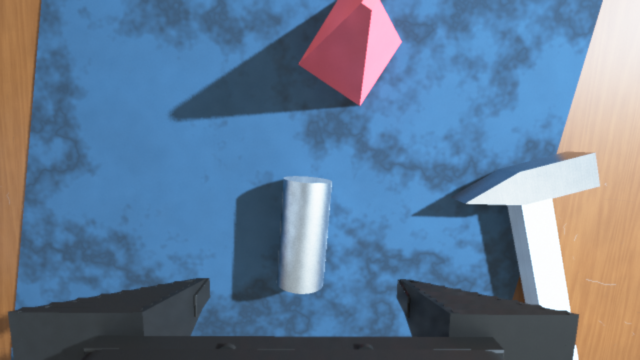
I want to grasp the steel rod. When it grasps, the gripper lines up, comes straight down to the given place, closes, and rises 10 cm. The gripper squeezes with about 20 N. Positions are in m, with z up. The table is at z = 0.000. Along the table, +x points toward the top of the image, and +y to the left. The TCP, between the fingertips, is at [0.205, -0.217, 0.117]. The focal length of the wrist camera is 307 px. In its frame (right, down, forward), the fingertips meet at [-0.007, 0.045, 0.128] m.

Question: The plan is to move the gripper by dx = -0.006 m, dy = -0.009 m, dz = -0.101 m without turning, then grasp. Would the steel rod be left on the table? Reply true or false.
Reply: false
